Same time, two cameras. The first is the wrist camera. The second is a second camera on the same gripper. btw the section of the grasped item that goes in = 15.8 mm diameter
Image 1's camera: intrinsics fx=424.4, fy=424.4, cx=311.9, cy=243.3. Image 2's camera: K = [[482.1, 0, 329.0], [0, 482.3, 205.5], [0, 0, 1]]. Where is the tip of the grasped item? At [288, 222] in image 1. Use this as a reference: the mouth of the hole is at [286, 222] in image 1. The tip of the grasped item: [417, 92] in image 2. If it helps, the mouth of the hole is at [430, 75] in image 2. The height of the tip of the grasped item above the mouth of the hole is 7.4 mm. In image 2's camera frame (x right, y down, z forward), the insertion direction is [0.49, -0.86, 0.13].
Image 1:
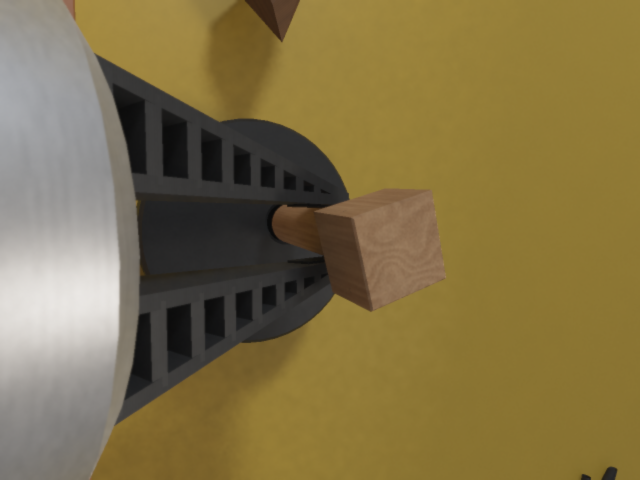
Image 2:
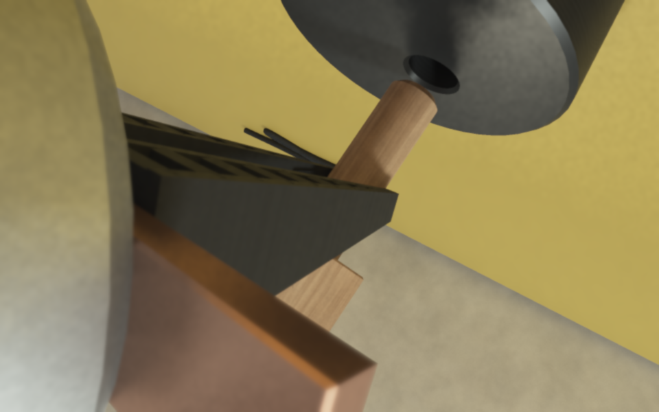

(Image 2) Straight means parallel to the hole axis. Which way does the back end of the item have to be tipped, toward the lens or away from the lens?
Toward the lens
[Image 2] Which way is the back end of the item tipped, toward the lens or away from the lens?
Away from the lens
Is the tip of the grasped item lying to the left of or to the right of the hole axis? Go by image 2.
Left
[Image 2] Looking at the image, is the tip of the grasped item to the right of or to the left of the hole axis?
Left
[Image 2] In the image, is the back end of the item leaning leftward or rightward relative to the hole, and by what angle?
Leftward, 4°
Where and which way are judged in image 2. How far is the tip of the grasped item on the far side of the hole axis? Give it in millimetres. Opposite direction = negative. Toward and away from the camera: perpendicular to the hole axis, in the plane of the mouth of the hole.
-1.4
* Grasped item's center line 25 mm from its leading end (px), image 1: [315, 229]
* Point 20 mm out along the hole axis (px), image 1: [305, 222]
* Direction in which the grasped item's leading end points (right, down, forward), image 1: [-0.42, -0.14, 0.90]
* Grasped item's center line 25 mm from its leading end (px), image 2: [370, 161]
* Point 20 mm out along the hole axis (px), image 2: [399, 131]
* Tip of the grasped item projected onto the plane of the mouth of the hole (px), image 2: [429, 71]
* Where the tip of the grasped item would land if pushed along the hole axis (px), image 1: [282, 222]
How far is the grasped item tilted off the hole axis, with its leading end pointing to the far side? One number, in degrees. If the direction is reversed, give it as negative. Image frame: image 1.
0
